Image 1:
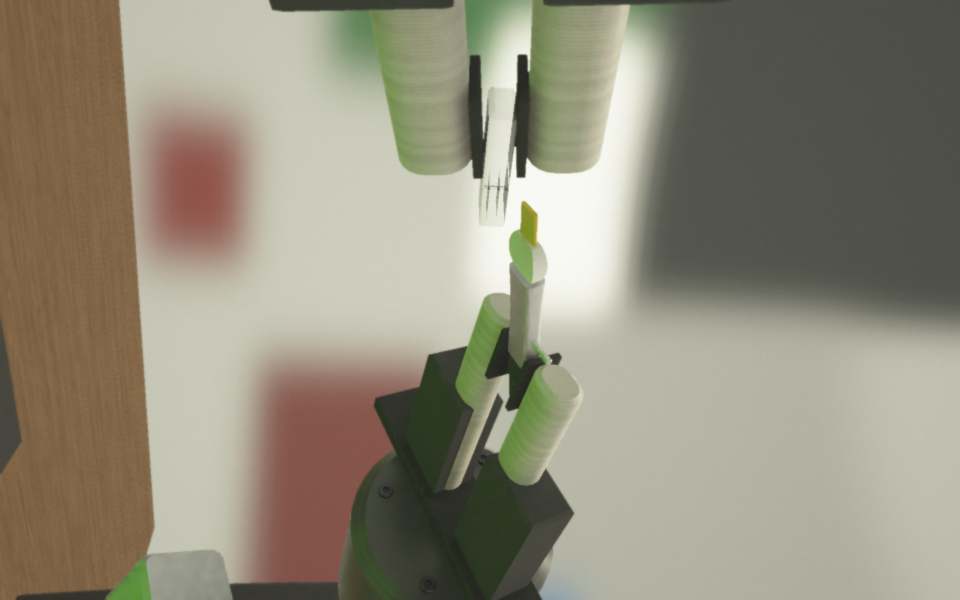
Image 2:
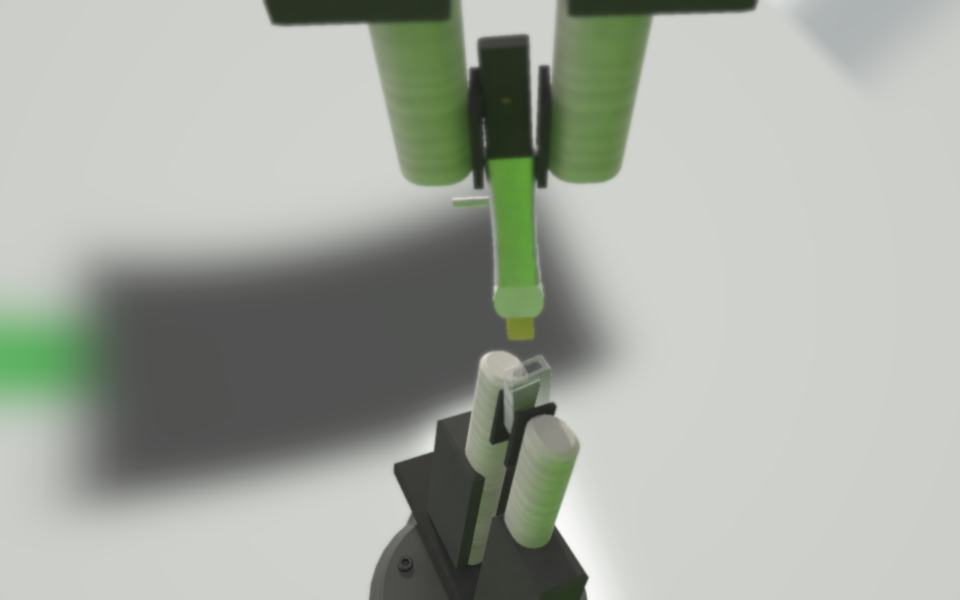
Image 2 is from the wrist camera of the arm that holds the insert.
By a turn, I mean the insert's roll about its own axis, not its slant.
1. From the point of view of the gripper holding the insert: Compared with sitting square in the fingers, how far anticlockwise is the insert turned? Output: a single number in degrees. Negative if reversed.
-0.1
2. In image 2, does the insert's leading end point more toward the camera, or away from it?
away
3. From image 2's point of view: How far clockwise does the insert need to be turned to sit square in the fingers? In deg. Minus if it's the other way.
-0.1
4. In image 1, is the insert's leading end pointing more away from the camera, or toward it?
toward
